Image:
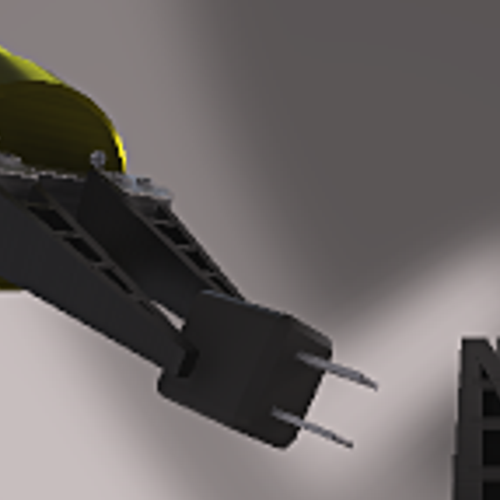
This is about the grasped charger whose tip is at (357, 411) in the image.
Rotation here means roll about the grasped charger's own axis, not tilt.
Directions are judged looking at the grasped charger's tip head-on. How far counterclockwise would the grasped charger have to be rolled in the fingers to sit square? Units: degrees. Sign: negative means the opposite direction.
+19.7

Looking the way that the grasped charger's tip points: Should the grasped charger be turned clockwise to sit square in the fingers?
yes

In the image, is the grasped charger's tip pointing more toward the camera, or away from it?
toward
